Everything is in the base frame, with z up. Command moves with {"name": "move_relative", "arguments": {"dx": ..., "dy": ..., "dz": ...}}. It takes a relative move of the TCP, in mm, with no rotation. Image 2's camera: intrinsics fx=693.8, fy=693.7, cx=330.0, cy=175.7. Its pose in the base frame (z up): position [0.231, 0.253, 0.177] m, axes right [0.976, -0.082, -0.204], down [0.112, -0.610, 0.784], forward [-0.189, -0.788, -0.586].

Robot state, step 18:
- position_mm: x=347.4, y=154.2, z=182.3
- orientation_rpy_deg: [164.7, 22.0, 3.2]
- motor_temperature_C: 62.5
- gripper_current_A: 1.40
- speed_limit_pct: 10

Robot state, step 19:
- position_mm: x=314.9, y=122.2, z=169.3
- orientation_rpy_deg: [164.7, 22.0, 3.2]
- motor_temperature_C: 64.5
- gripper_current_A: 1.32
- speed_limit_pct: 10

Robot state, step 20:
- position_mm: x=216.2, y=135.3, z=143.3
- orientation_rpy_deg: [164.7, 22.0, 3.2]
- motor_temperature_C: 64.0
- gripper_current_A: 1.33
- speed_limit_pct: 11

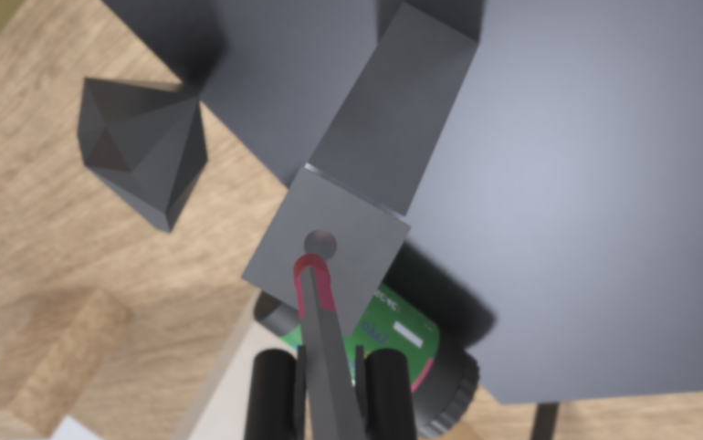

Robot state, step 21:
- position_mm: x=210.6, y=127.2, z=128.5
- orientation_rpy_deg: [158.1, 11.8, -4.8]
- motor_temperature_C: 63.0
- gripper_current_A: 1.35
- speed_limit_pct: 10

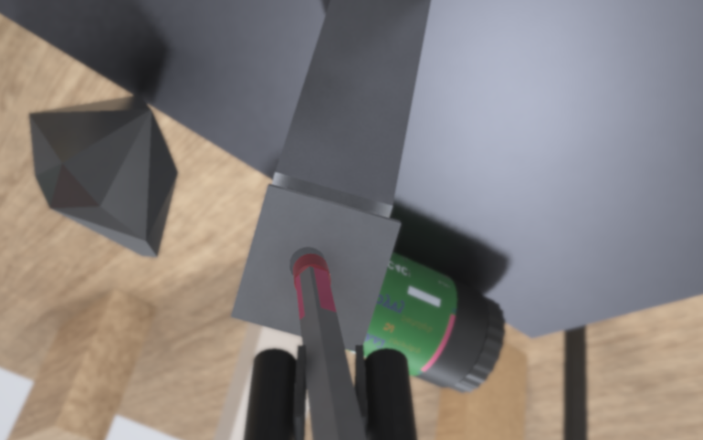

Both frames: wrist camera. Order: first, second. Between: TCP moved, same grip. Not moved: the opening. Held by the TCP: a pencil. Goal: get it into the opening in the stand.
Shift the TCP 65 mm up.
{"name": "move_relative", "arguments": {"dx": 0.0, "dy": 0.0, "dz": 65.0}}
